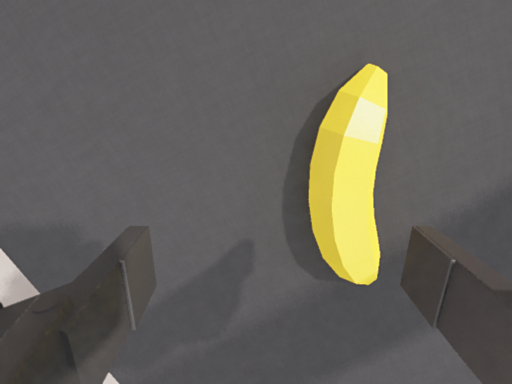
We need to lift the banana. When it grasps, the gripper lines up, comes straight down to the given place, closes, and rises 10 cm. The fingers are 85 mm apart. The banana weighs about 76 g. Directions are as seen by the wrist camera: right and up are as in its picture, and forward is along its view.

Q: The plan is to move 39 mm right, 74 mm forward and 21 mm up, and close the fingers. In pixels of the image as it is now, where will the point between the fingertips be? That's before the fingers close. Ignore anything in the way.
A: (335, 193)

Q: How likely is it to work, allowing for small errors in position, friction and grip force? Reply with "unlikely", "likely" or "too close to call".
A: likely
